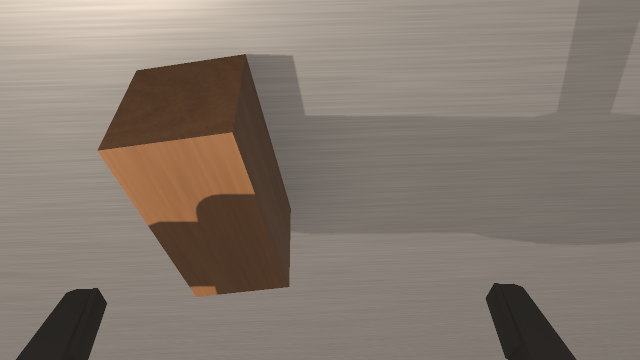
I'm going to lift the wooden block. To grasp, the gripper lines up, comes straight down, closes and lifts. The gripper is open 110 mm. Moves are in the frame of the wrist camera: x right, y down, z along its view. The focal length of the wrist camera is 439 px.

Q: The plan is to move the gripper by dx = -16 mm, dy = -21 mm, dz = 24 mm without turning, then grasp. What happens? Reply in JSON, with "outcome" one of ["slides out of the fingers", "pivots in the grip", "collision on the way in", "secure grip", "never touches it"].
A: {"outcome": "secure grip"}
